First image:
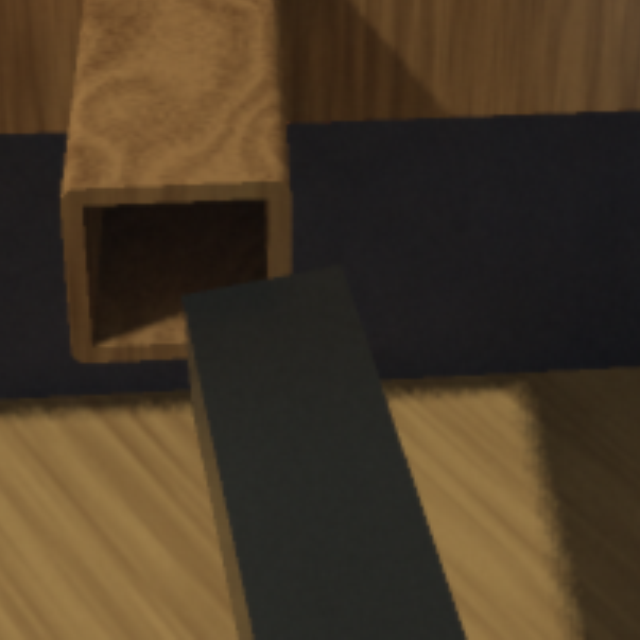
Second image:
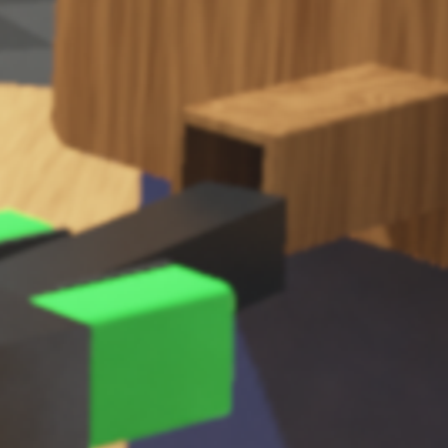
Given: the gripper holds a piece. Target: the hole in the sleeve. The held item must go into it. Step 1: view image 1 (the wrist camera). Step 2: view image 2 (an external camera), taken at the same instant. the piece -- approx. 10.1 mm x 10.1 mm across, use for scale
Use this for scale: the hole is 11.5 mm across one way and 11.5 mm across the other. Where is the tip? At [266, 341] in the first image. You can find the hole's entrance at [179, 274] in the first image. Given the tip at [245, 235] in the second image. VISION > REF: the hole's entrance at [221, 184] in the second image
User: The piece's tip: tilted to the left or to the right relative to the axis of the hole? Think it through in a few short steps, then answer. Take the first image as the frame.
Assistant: Tip at [266, 341]
20 mm back along its center line: [336, 605]
If it were straight, that would be at [278, 614]
The difference has a component of 58.4 px to the right
At about 18.76 px/mm, that's 58.4 / 18.76 = 3.1 mm
Its rear end leans asin(3.1 / 20) = 9° that way, so its tip points to the left
=> left
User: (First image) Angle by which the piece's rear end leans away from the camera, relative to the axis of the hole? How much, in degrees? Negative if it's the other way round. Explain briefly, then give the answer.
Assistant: If it were straight, the piece would be seen about 44° from end-on
It's seen about 44° from end-on
Its rear end leans 44 - 44 = 0°
=> 0
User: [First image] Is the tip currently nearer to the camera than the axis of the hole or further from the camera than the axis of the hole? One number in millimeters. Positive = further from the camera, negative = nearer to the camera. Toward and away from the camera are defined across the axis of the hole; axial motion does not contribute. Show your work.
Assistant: The first image: tip at [266, 341], hole at [179, 274]
The second image: tip at [245, 235], hole at [221, 184]
Let g be the gap along the axis, d the offset away from the first image's camera, and s the offset to the right in the first image
s ≈ 5.5 mm
In the first image it looks 4.2 mm out along the axis: 0.67 g + 0.75 d - 0.03 s = 4.2
In the second image it looks 5.8 mm across the axis (down is positive): 0.9 d + 0.43 s = 5.8
Solving: g = 2.2 mm, d = 3.8 mm
=> 3.8
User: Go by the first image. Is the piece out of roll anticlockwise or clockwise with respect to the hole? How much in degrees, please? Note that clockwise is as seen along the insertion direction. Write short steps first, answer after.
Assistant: Across its tip, its midline runs from [187, 357] to [344, 325]
Matched to the hole, that would run from [187, 354] to [344, 328]
So it's rolled about 3° anticlockwise
=> anticlockwise, 3 deg
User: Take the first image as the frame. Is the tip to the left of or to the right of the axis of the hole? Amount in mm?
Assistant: right, 5.5 mm
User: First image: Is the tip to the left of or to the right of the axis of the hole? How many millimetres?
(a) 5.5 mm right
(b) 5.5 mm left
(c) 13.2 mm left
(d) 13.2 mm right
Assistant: a
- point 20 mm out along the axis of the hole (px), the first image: [173, 535]
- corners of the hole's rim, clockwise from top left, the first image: [82, 205], [269, 198], [270, 338], [91, 347]
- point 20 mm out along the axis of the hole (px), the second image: [95, 218]
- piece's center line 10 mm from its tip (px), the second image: [195, 256]
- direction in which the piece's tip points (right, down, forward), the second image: [0.60, -0.11, 0.79]
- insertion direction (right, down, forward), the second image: [0.72, -0.10, 0.69]
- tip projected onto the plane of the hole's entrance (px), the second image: [258, 231]
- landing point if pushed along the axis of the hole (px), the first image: [265, 317]
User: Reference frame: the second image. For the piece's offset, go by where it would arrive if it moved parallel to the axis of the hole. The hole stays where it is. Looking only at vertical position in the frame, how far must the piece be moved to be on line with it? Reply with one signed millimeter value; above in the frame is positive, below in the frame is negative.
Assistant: +5.9 mm
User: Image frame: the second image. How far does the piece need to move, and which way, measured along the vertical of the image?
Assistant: 5.9 mm toward the top
